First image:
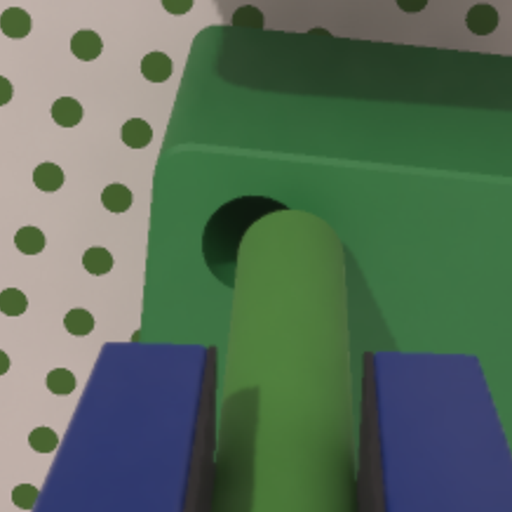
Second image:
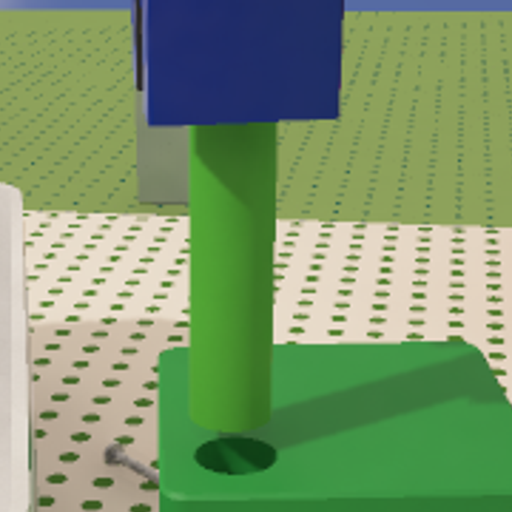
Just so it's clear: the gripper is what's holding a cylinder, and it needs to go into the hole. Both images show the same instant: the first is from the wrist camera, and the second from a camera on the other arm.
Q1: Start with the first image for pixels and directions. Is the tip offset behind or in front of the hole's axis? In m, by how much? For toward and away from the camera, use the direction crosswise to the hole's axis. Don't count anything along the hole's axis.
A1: In front, 0.0004 m
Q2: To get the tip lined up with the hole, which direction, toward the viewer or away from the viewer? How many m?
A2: Away, 0.0004 m
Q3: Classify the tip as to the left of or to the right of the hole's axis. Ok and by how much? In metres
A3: Right, 0.0042 m
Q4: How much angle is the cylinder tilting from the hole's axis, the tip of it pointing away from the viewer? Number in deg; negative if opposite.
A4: -1
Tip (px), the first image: (291, 259)
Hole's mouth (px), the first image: (254, 244)
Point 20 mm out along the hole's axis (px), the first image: (246, 320)
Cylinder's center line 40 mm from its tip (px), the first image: (285, 447)
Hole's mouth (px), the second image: (235, 455)
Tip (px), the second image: (230, 414)
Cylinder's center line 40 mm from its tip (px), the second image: (233, 141)
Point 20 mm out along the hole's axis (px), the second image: (235, 324)
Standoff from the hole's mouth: 0.0045 m
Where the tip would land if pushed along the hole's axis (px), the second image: (230, 442)
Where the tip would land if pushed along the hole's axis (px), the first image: (291, 244)
